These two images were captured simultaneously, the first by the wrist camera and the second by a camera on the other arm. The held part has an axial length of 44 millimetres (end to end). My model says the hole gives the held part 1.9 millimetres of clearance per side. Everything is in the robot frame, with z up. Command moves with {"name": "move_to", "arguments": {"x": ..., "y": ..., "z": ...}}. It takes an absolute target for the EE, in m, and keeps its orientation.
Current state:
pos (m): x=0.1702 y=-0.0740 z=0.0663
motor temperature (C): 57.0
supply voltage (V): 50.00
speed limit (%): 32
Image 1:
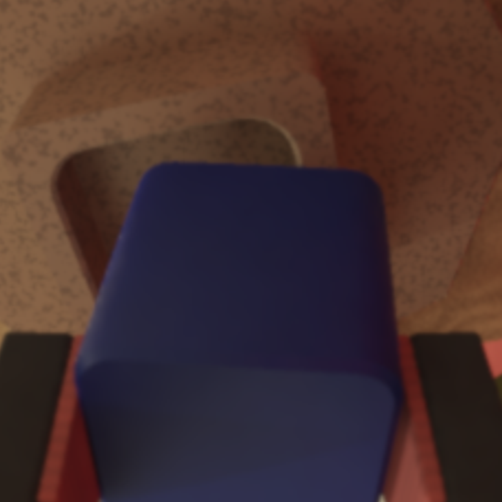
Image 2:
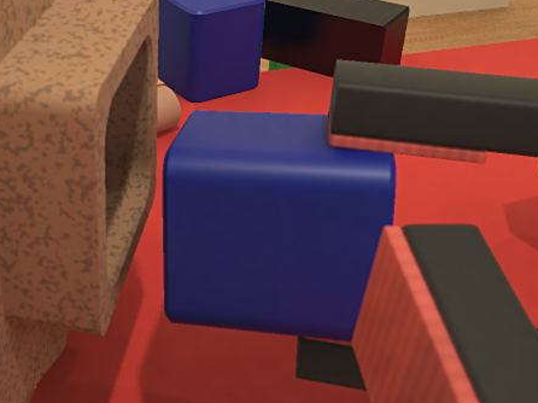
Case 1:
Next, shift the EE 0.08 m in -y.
{"name": "move_to", "arguments": {"x": 0.1702, "y": -0.1540, "z": 0.0663}}
